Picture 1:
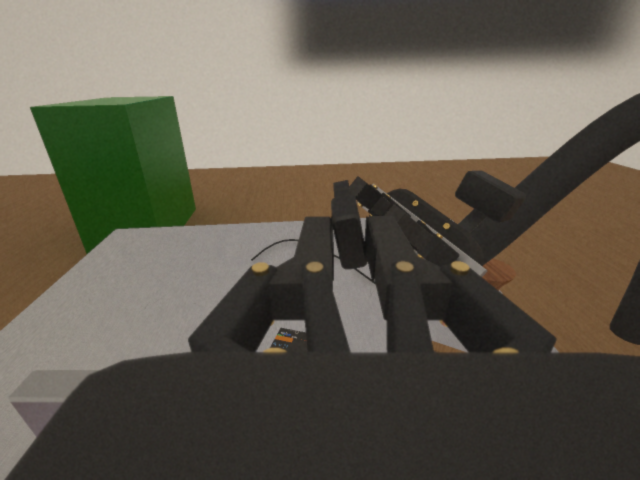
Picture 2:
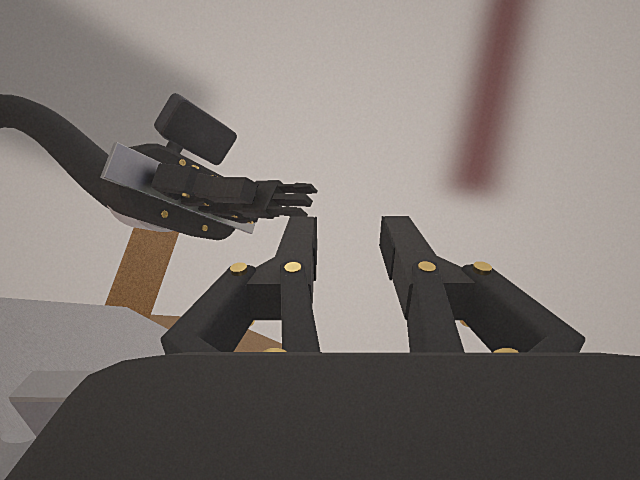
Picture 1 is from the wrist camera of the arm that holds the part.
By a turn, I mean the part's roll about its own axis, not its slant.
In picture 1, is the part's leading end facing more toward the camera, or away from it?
away
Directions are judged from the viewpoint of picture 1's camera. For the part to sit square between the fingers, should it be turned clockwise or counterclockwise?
clockwise
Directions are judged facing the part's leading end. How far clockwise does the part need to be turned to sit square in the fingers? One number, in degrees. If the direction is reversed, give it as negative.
-12
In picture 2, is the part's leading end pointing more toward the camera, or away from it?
toward
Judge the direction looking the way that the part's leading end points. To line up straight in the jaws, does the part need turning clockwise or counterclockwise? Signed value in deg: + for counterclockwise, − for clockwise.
-12
